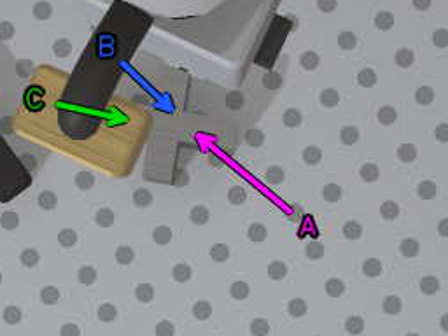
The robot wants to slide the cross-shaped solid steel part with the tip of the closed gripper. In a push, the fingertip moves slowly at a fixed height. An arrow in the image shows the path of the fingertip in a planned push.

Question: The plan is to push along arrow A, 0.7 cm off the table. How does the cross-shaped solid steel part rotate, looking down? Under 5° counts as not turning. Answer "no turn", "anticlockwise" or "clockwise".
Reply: anticlockwise
